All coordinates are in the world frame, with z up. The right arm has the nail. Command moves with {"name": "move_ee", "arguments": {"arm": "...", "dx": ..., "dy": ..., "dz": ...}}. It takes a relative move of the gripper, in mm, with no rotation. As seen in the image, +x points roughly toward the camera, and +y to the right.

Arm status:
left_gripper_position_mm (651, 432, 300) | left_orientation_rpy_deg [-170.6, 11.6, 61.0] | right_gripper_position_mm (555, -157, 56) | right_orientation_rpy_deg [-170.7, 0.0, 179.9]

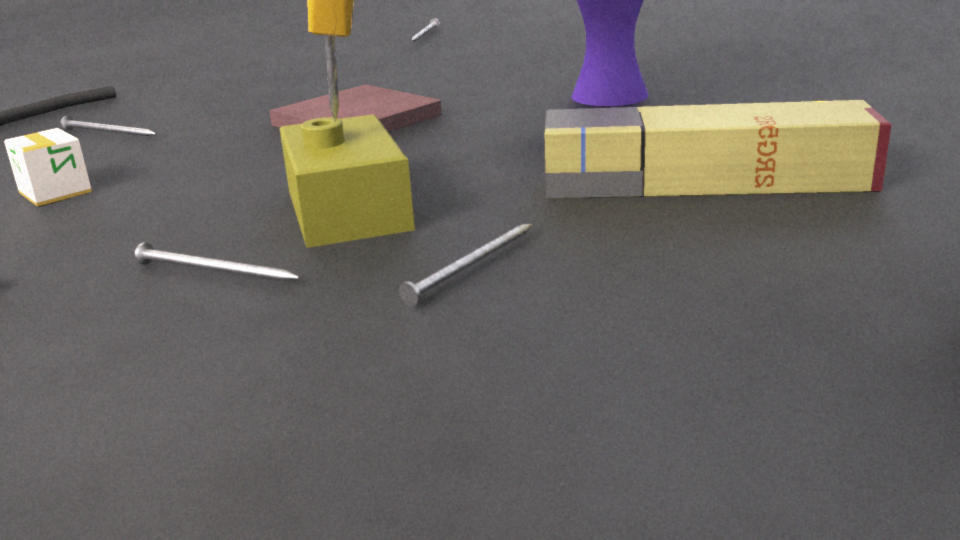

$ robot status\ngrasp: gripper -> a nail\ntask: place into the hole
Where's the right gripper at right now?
(555, -157, 56)

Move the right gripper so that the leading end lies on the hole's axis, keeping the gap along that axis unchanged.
{"name": "move_ee", "arguments": {"arm": "right", "dx": 0, "dy": -4, "dz": 0}}
